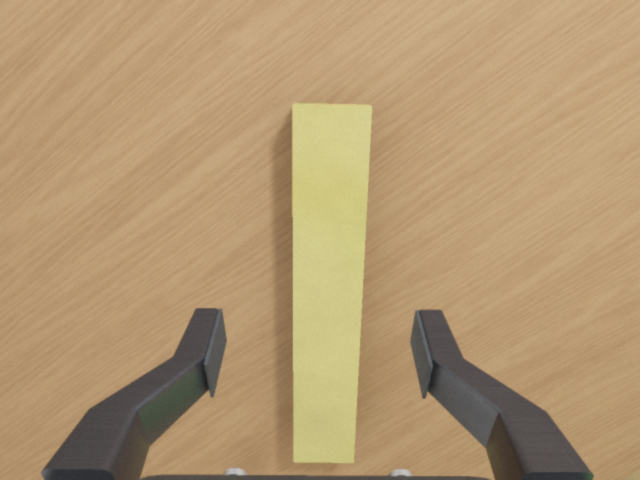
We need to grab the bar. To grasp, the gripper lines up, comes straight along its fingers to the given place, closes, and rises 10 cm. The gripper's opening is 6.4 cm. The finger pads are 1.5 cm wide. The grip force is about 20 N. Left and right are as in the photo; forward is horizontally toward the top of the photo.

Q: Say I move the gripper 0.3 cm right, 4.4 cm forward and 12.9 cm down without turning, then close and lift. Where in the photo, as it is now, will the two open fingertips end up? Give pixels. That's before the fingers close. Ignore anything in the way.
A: [270, 146] and [380, 147]

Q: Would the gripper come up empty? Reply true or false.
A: false
